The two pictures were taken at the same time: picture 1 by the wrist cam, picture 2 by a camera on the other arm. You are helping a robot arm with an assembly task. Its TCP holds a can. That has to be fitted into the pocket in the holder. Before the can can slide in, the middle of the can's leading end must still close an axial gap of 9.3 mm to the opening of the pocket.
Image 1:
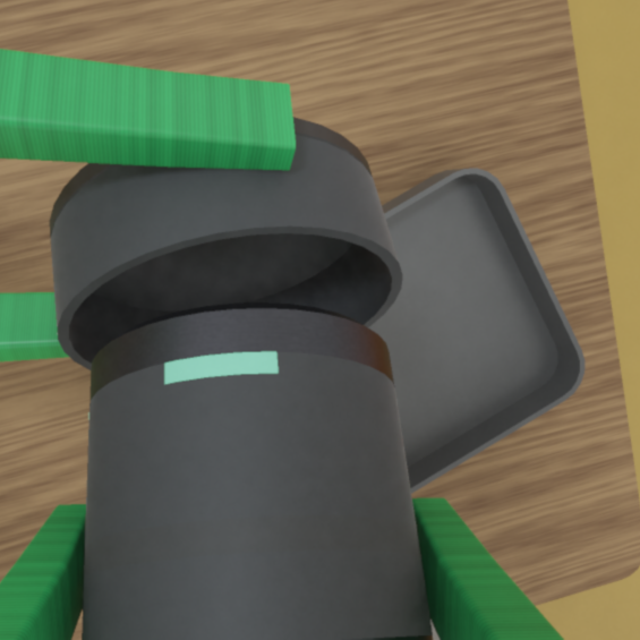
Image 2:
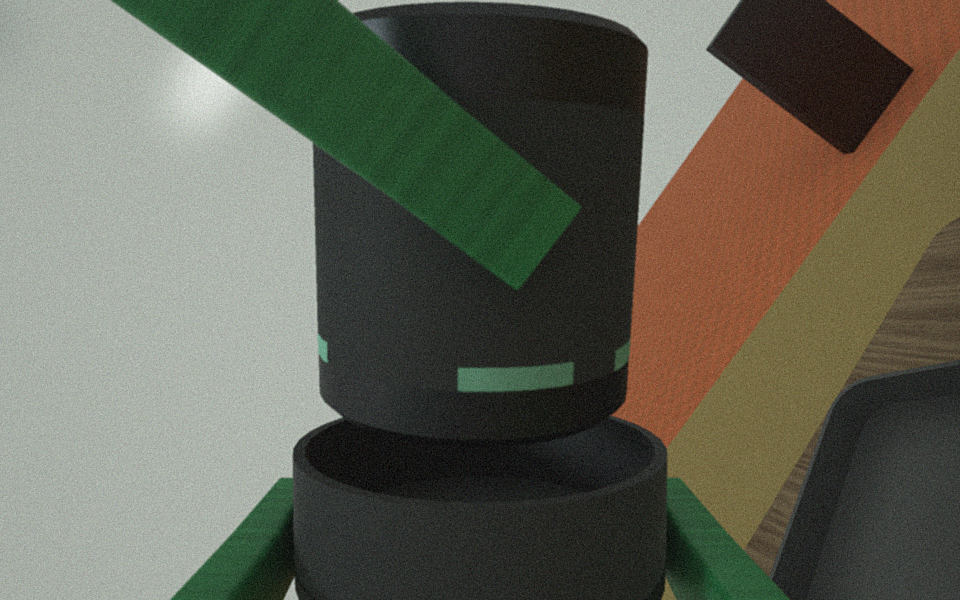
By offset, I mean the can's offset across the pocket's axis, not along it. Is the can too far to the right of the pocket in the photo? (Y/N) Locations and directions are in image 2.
N

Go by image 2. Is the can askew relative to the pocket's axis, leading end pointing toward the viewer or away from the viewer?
away

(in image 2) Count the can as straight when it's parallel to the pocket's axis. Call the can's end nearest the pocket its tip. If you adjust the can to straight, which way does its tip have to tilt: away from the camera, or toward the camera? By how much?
Toward the camera, 7 degrees

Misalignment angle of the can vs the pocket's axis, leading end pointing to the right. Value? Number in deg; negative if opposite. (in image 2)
-1

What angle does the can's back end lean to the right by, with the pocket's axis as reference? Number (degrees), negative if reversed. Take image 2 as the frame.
1

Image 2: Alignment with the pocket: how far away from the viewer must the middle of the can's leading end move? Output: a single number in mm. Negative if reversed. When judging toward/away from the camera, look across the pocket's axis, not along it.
0.4
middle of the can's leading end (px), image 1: (239, 360)
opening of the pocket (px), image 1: (232, 319)
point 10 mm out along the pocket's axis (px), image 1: (241, 366)
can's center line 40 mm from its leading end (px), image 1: (252, 580)
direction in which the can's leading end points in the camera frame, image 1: [-0.05, -0.90, 0.43]
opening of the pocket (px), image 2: (480, 439)
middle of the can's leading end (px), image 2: (473, 391)
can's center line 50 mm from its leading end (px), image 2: (478, 117)
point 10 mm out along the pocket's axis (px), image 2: (480, 387)
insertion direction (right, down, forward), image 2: [0.00, 1.00, 0.06]
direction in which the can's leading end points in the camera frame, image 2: [-0.02, 0.98, 0.18]
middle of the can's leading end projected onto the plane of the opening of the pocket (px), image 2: (473, 439)
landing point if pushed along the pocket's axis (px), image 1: (231, 317)

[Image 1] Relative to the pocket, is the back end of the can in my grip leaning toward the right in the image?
No

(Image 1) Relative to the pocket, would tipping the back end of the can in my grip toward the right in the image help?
Yes
